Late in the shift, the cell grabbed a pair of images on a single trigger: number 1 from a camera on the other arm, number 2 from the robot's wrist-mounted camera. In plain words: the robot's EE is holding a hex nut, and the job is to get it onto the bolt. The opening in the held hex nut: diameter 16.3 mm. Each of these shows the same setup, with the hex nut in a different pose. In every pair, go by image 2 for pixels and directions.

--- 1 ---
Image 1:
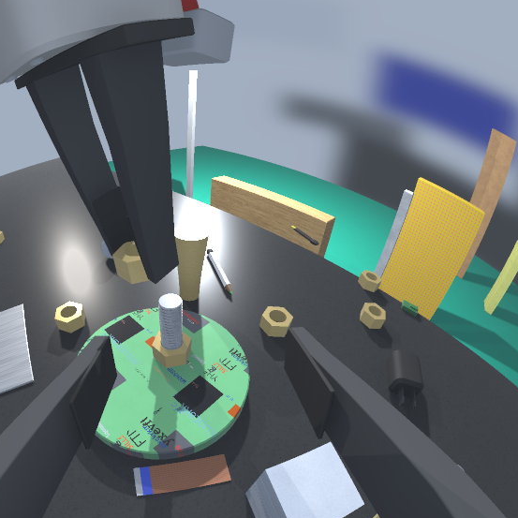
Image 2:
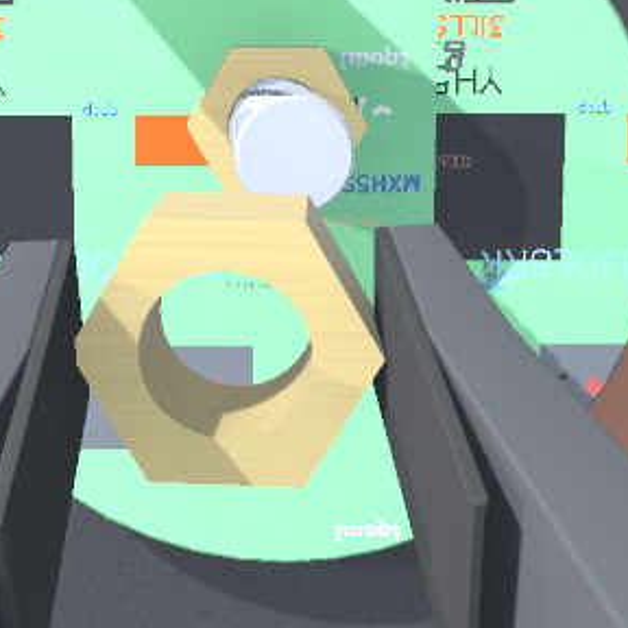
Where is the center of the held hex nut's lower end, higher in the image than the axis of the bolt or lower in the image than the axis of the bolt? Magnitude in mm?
lower, 13 mm
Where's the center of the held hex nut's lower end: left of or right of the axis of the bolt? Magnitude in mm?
left, 8 mm
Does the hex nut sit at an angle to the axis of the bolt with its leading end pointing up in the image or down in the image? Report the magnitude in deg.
up, 2°
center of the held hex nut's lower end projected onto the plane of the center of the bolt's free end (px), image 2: [233, 259]

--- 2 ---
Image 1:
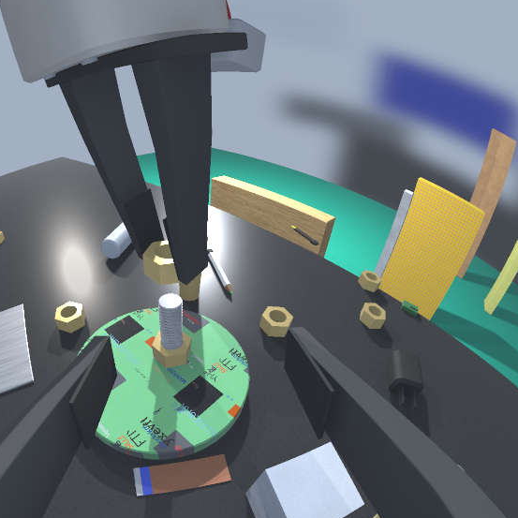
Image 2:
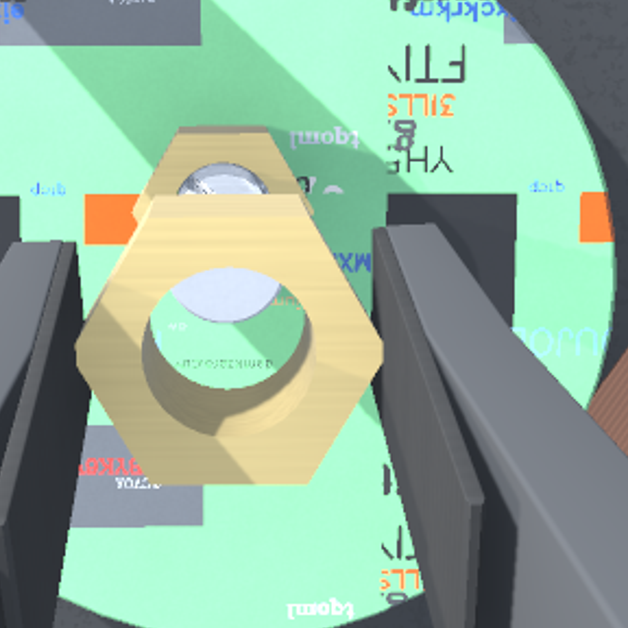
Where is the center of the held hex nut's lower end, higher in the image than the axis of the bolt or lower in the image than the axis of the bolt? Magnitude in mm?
0 mm
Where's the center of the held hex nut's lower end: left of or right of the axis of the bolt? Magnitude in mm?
0 mm
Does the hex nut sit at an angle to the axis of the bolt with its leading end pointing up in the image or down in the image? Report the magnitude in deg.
0°
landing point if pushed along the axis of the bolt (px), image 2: [225, 265]

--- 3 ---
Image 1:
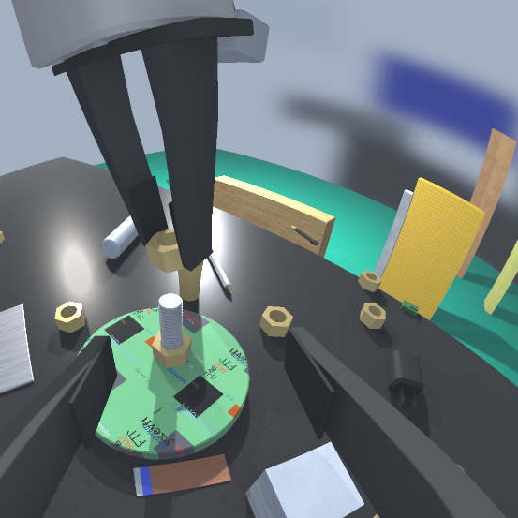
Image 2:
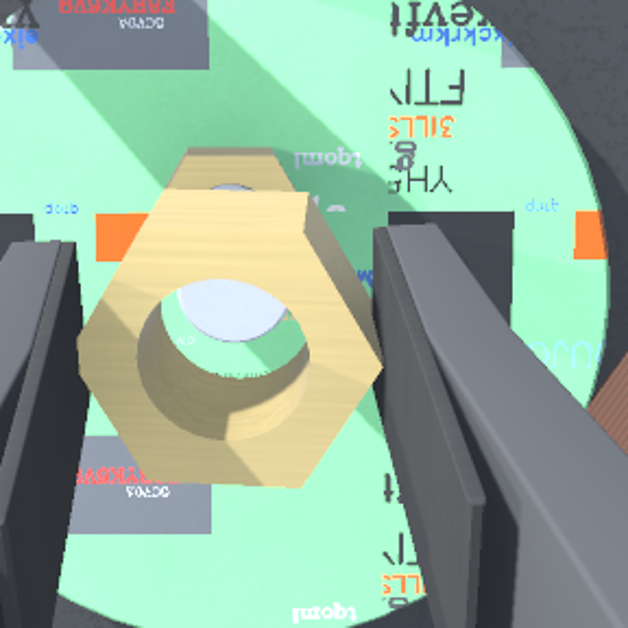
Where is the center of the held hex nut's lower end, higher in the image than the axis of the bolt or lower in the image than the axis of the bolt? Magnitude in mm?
higher, 5 mm
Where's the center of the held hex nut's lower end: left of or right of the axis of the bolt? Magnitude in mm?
0 mm
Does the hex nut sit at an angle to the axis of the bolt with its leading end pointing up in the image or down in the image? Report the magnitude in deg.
up, 7°
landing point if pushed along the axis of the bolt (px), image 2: [232, 249]

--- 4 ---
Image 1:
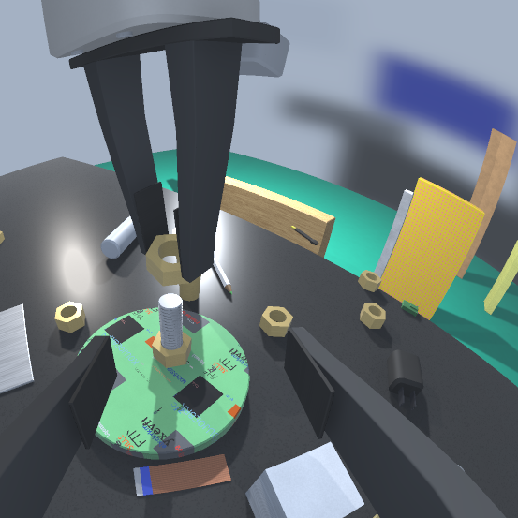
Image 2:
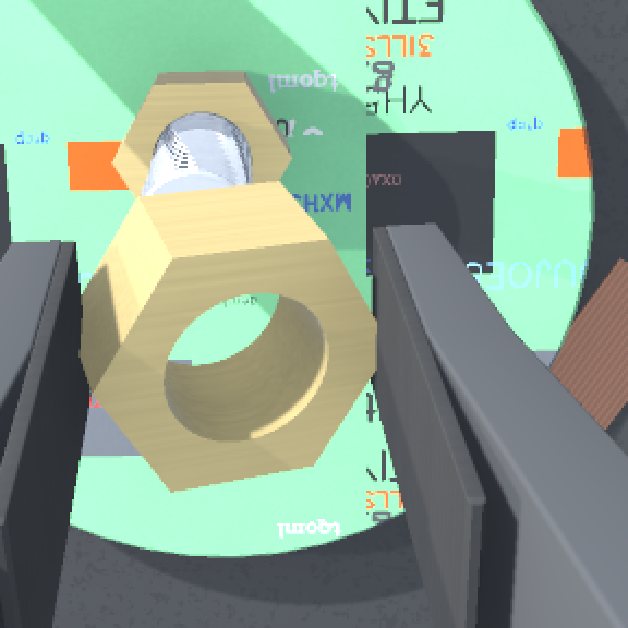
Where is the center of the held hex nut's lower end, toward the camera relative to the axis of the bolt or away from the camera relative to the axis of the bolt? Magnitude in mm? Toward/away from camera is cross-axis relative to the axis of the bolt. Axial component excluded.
toward, 1 mm
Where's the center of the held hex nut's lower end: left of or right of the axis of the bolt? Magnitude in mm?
right, 2 mm
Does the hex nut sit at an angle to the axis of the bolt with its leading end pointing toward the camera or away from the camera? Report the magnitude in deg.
toward, 9°
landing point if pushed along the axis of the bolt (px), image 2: [210, 225]

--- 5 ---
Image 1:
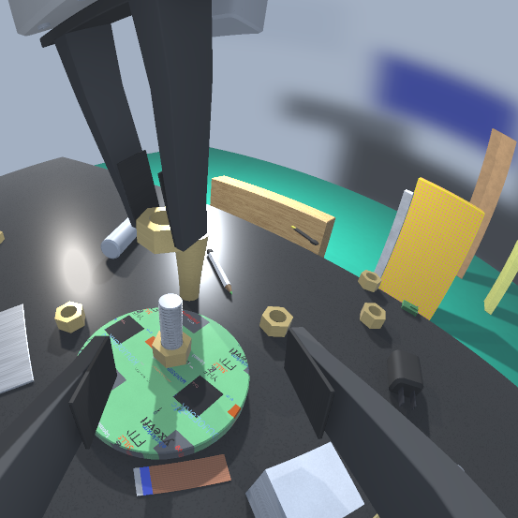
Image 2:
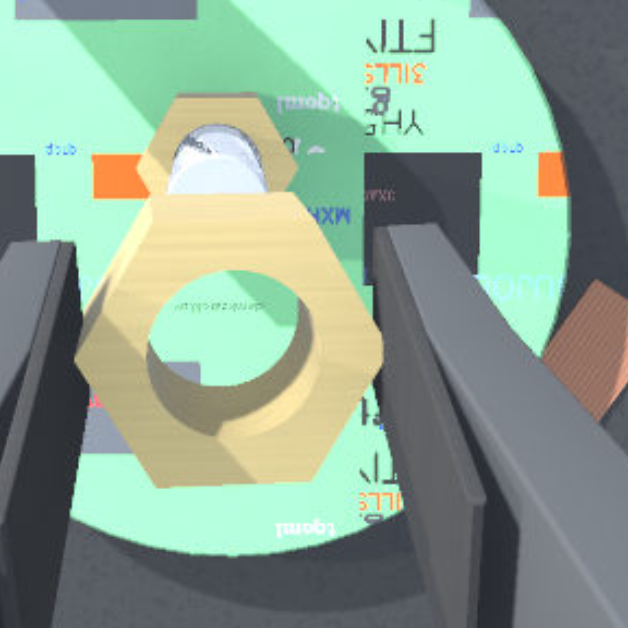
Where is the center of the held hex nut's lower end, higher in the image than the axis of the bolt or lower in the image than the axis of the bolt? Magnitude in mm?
lower, 3 mm
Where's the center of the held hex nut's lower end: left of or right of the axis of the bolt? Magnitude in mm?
0 mm
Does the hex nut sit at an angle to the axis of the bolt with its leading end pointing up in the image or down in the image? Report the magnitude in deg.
up, 1°
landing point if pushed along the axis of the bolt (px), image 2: [219, 227]

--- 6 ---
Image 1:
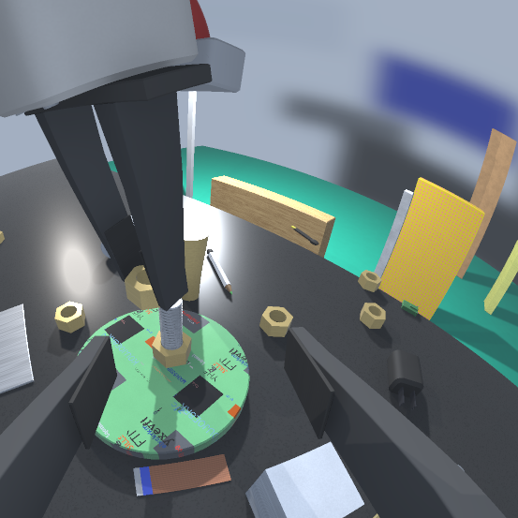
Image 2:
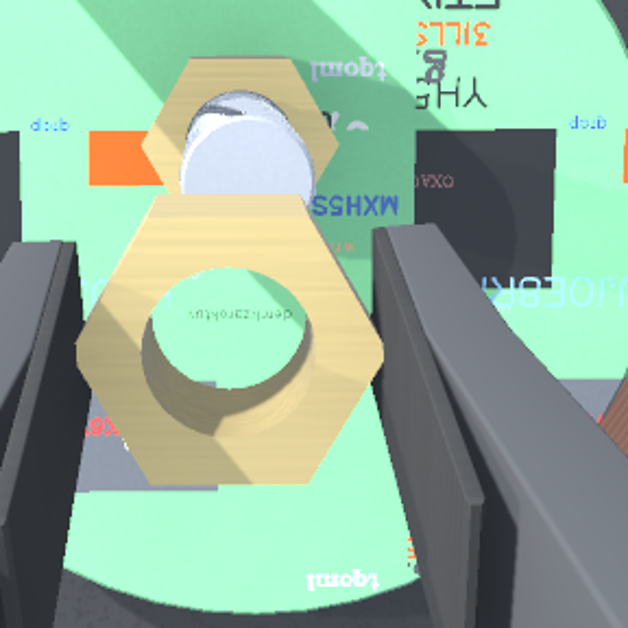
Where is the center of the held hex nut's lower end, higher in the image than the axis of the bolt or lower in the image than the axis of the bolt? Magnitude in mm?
lower, 12 mm
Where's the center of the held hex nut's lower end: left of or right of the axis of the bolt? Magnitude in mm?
left, 2 mm
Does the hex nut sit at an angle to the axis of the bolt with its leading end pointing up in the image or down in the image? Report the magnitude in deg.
0°
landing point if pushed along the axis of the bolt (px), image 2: [227, 290]
